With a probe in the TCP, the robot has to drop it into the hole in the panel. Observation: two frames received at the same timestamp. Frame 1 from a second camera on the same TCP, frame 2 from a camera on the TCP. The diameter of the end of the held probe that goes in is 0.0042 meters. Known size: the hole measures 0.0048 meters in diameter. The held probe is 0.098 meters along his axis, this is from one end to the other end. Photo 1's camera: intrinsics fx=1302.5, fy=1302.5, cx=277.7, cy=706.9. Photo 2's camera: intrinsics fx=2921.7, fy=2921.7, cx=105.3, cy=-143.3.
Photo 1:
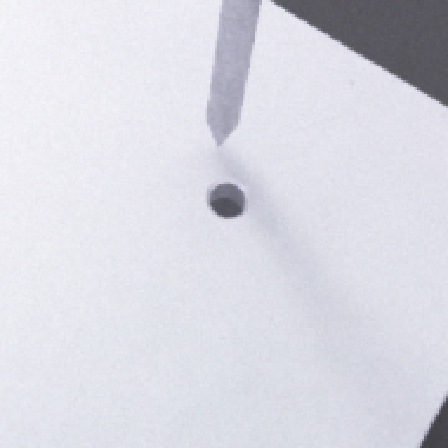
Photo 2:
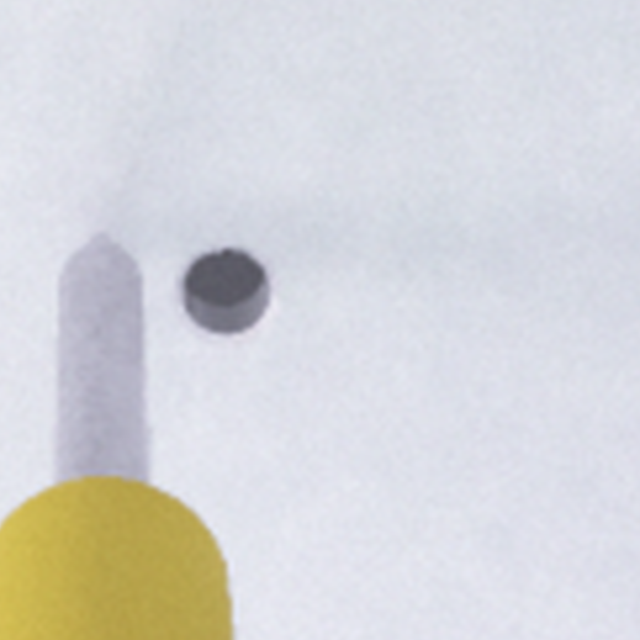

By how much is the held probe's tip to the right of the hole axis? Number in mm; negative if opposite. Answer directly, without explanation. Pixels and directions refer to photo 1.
-2.5
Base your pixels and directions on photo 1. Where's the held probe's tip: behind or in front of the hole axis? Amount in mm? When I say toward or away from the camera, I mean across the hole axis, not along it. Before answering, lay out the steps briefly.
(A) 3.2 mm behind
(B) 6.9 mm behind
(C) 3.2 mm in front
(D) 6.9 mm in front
Photo 1: tip at (218, 143), hole at (228, 198)
Photo 2: tip at (100, 237), hole at (226, 295)
Let g be the gap along the axis, d the offset away from photo 1's camera, and s the offset to the right in photo 1
s ≈ -2.5 mm
In photo 1 it looks 6.2 mm out along the axis: 0.46 g + 0.89 d + 0.01 s = 6.2
In photo 2 it looks -3.6 mm out along the axis: 0.36 g - 0.74 d - 0.57 s = -3.6
Solving: g = 0.2 mm, d = 6.9 mm
So: B
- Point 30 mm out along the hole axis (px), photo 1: (255, 62)
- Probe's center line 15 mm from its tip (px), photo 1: (229, 78)
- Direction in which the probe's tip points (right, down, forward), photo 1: [-0.13, 0.09, 0.99]
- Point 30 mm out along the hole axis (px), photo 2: (255, 555)
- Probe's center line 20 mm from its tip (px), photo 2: (101, 396)
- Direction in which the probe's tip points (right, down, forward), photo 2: [0.00, -0.23, 0.97]
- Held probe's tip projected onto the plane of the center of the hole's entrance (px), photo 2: (100, 236)
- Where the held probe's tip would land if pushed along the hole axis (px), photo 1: (218, 144)
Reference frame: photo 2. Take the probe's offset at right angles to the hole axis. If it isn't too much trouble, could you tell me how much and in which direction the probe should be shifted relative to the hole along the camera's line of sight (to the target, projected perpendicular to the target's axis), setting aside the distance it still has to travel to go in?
3.6 mm away from the camera
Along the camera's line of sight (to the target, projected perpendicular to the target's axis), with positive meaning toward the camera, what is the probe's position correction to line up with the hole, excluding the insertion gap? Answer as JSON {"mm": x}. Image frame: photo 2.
{"mm": -3.6}
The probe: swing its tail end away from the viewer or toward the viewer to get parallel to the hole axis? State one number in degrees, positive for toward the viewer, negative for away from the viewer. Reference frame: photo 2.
1
